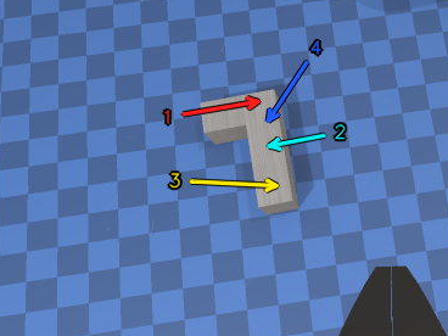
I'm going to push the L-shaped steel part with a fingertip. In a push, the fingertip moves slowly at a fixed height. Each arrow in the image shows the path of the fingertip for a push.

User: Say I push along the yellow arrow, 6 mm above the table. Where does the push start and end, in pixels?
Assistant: From (191, 181) to (276, 185)

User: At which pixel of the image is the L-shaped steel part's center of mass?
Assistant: (259, 143)

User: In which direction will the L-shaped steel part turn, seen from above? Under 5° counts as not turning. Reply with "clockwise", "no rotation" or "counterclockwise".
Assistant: counterclockwise
